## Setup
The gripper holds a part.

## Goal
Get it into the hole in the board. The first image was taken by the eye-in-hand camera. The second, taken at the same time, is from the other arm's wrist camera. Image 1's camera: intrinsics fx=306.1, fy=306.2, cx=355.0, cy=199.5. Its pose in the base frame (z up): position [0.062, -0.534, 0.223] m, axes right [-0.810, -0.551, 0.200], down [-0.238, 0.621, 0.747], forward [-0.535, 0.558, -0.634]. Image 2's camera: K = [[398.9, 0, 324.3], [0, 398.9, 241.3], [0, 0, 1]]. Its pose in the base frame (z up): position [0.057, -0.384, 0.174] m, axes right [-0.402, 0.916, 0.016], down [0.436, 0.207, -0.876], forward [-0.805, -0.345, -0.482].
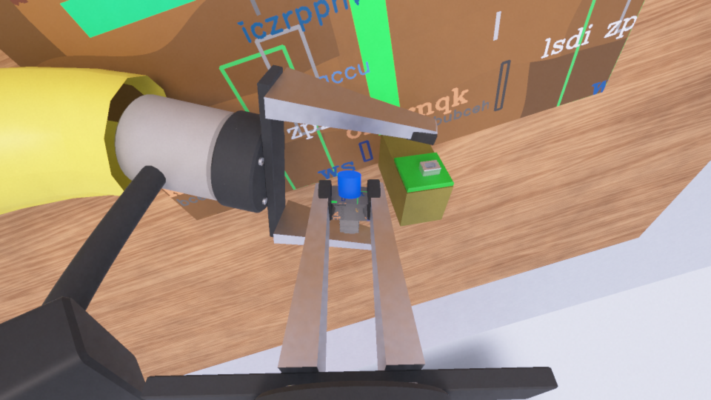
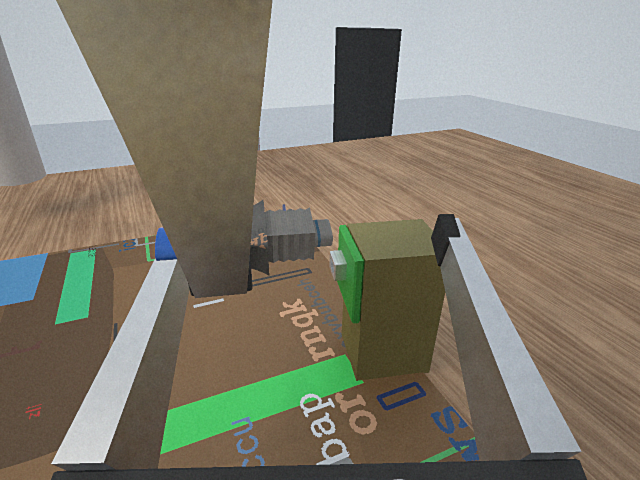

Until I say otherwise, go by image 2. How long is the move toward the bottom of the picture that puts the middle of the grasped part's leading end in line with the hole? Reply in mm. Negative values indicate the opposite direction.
12.3
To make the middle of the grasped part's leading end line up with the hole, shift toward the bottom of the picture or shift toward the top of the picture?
down
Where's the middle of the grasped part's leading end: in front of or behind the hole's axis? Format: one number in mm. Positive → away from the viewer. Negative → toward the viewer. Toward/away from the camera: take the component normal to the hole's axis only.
-95.9
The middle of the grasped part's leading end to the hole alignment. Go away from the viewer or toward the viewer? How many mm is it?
away, 95.9 mm
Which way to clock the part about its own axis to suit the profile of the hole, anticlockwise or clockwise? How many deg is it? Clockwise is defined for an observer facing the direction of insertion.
anticlockwise, 15 deg
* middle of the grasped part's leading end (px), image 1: [349, 230]
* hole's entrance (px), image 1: [430, 165]
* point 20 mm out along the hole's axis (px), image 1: [435, 145]
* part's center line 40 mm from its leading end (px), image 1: [349, 183]
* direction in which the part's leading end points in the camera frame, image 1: [-0.01, 0.65, 0.76]
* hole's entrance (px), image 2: [332, 265]
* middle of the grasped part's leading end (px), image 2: [330, 232]
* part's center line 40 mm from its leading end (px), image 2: [182, 242]
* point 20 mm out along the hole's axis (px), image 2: [294, 268]
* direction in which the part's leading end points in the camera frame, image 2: [0.98, -0.07, 0.16]
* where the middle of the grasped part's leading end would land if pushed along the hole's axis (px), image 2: [387, 228]
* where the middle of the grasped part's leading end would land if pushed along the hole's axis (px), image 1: [350, 245]
